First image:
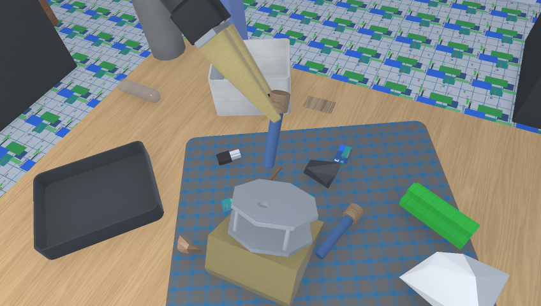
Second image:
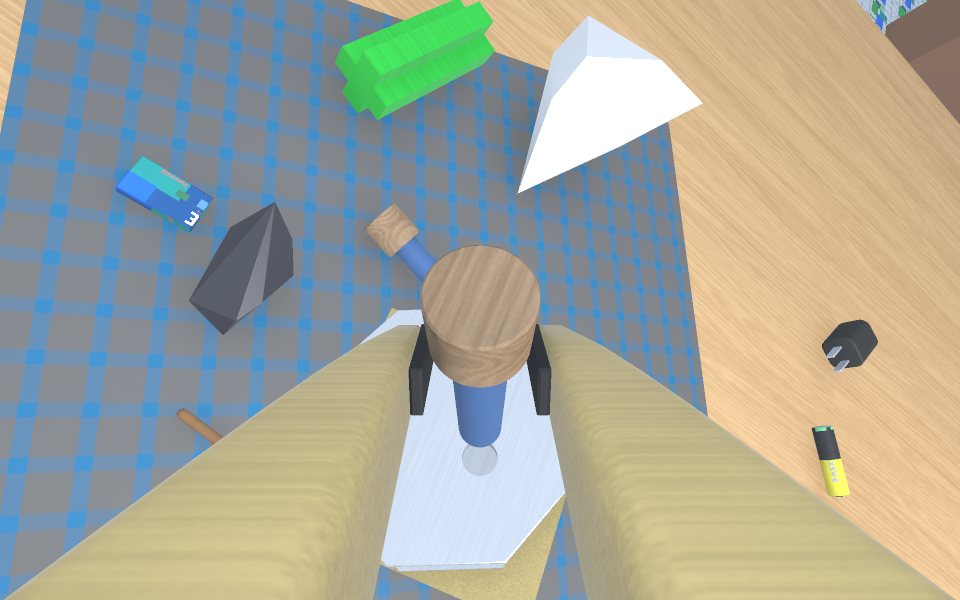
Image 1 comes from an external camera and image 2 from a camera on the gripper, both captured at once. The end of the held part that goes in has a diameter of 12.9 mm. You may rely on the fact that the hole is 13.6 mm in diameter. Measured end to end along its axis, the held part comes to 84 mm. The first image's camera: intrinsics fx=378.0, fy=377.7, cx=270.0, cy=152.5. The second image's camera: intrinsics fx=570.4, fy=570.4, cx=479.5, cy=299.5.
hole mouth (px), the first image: [263, 204]
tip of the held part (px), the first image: [268, 166]
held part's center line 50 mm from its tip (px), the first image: [275, 124]
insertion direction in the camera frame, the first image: [-0.15, 0.91, 0.40]
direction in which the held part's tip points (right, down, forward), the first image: [-0.15, 0.91, 0.40]
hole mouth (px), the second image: [479, 457]
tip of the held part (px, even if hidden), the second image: [480, 426]
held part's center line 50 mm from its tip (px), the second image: [480, 366]
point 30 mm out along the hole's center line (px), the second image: [479, 437]
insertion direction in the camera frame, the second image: [0.00, 0.47, 0.88]
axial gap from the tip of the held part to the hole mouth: 50 mm
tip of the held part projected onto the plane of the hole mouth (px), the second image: [480, 462]
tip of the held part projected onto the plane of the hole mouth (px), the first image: [261, 204]
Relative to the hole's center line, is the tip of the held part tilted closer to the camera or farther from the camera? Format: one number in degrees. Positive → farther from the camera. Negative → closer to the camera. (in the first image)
0
